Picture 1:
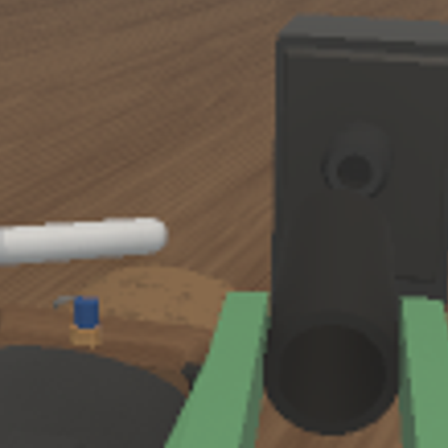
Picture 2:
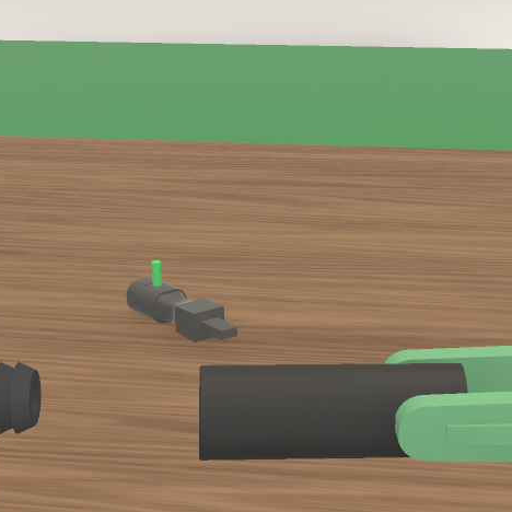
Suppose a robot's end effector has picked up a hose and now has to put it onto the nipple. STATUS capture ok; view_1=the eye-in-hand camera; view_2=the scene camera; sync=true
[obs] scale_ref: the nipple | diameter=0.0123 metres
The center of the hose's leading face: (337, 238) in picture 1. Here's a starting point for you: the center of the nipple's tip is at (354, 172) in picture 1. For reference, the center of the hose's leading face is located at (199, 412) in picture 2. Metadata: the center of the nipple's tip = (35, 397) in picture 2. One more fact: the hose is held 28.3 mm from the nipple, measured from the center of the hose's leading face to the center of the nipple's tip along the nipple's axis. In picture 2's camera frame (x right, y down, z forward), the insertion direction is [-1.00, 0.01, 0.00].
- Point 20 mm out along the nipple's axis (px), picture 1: (343, 204)
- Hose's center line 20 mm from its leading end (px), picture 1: (335, 289)
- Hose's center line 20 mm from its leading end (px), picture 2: (314, 411)
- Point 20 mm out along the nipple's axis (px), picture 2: (151, 396)
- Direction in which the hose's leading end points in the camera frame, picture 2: [-1.00, 0.00, -0.09]
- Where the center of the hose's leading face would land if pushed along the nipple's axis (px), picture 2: (36, 414)
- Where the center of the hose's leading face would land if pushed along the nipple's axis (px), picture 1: (353, 189)
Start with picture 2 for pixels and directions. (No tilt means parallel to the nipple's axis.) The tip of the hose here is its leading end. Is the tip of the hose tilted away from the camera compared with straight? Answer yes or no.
no
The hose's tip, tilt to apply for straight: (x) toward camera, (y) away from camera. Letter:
y
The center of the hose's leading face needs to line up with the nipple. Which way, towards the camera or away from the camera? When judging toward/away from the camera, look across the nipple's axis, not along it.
Towards
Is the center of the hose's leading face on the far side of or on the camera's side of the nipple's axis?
Far side
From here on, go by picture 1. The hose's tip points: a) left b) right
a
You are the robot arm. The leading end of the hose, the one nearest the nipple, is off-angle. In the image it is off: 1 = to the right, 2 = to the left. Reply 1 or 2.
2
